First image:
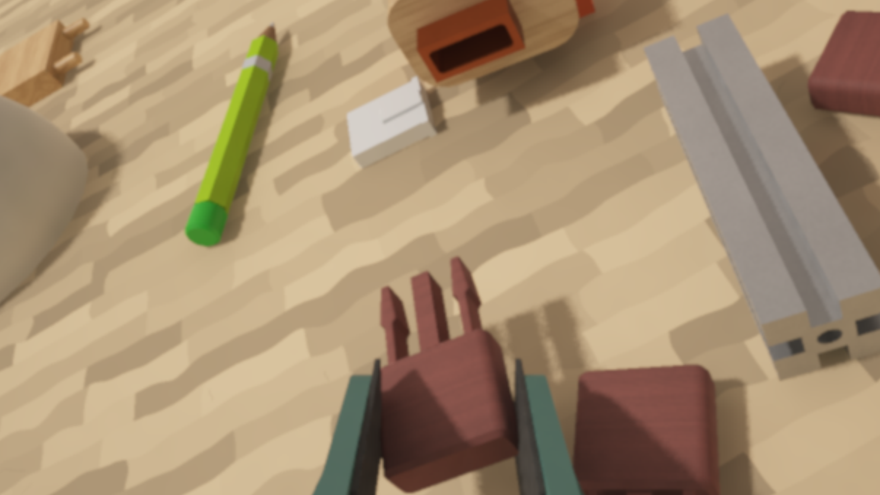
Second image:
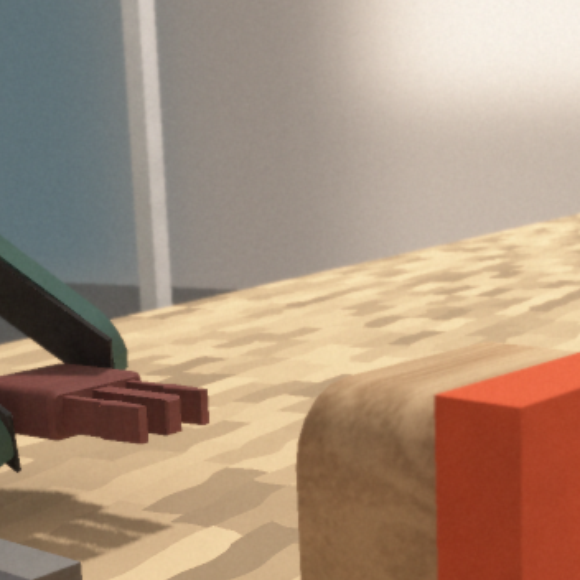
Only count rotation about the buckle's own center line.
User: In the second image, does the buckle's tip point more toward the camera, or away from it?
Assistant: toward
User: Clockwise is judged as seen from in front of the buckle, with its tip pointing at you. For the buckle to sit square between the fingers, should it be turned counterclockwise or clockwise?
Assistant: counterclockwise
